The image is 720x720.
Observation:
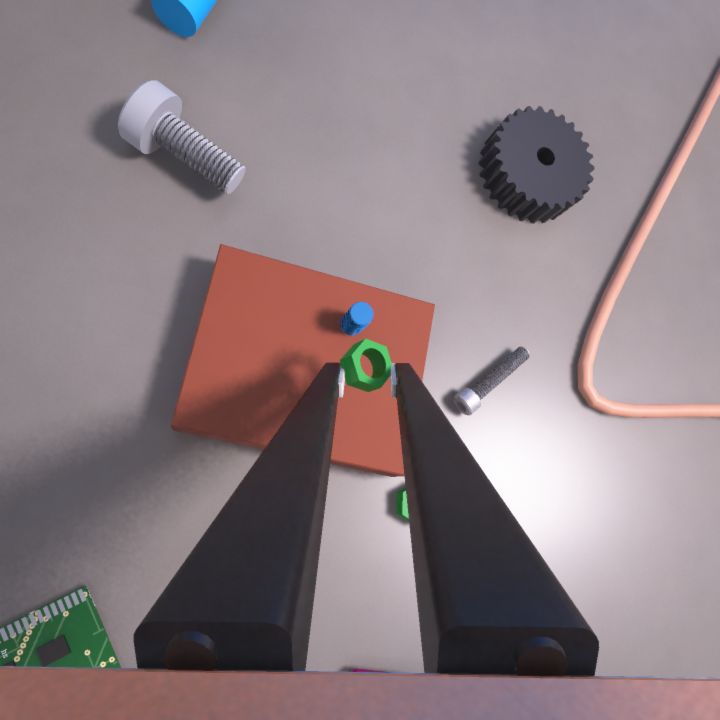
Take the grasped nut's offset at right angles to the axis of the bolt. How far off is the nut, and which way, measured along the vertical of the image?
19.5 mm toward the bottom
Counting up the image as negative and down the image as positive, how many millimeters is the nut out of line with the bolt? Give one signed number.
+19.5 mm
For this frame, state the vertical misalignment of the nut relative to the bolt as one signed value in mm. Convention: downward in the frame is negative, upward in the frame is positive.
-19.5 mm
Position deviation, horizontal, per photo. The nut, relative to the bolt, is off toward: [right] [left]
Left
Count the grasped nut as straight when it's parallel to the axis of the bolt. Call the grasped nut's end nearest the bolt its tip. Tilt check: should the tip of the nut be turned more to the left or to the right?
right
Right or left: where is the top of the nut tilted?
right
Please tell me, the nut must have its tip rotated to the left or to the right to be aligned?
To the right.
